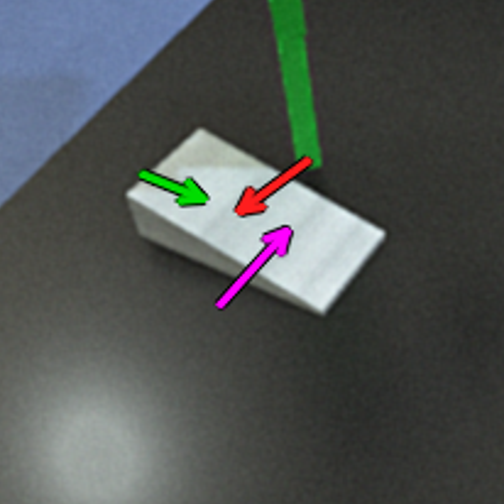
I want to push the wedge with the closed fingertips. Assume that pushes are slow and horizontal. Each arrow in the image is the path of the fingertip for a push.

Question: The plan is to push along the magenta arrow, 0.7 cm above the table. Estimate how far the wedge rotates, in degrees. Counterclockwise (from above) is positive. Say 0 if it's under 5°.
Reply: 40
